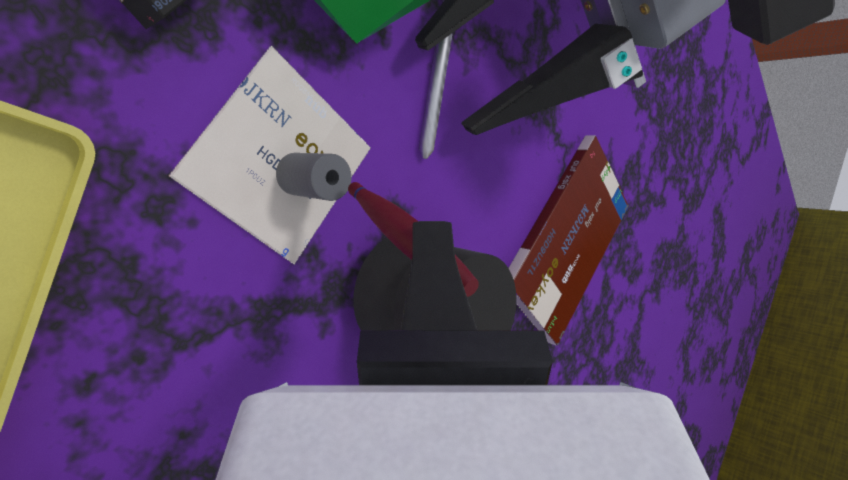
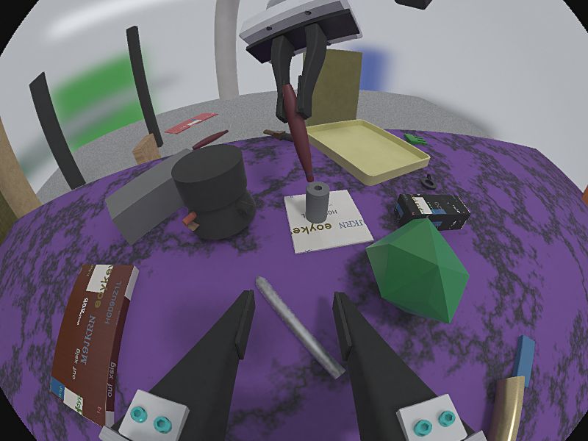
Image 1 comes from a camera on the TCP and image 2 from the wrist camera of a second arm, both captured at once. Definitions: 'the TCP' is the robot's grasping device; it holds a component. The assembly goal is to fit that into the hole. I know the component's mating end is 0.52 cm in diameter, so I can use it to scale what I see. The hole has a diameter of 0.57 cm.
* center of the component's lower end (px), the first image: (353, 187)
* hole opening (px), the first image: (332, 177)
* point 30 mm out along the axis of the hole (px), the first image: (381, 182)
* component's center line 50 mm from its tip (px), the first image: (433, 256)
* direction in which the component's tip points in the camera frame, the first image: [-0.57, -0.48, 0.67]
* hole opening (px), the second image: (318, 187)
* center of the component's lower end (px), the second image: (310, 181)
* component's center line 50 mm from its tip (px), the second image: (293, 110)
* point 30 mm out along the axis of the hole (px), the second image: (320, 150)
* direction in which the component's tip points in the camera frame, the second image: [0.23, 0.85, 0.48]
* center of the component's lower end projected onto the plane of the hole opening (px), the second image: (310, 188)
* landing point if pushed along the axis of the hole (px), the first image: (342, 186)
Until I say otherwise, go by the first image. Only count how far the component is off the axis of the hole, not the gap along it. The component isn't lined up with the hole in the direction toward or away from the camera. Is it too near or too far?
Too far
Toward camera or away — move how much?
4.9 mm toward the camera.
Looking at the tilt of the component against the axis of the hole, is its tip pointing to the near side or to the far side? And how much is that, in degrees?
far side, 1°
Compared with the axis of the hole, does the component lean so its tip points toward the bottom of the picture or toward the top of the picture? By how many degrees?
up, 21°
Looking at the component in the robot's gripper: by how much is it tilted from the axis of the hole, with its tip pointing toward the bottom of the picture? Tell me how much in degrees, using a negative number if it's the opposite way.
-21
